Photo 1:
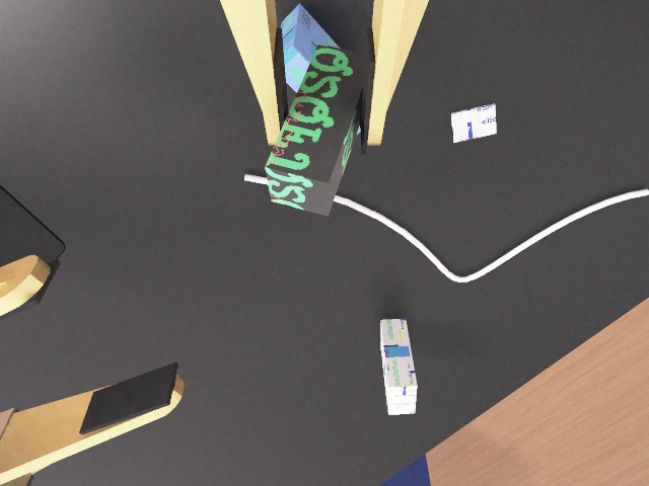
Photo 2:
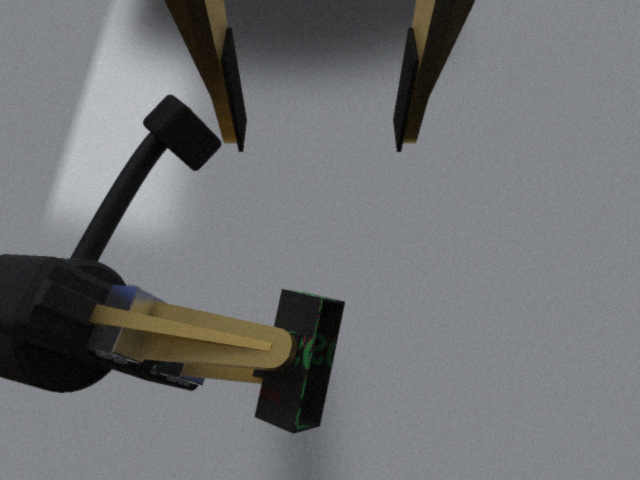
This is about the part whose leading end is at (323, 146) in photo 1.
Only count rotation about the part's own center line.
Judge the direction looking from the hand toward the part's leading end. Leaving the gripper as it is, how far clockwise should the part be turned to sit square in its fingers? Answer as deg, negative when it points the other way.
-17
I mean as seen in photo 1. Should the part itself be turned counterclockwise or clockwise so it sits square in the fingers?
counterclockwise
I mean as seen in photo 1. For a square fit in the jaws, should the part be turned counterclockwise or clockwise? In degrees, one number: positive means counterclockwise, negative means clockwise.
+17
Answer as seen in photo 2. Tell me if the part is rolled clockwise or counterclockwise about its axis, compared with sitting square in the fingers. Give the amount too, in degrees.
counterclockwise, 17 deg
